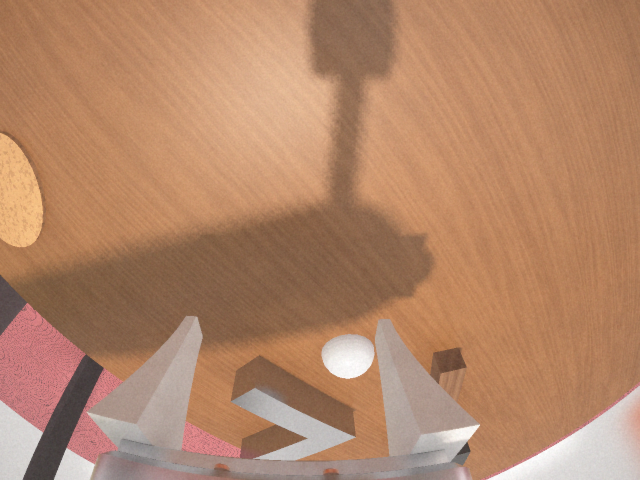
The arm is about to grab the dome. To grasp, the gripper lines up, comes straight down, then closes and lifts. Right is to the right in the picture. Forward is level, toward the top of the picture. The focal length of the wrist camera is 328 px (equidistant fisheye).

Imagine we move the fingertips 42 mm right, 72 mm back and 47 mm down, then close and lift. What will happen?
It's held firmly, and lifts cleanly.

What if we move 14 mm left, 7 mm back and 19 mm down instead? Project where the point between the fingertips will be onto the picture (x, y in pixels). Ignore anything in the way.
(263, 313)

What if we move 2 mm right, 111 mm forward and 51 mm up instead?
(249, 81)
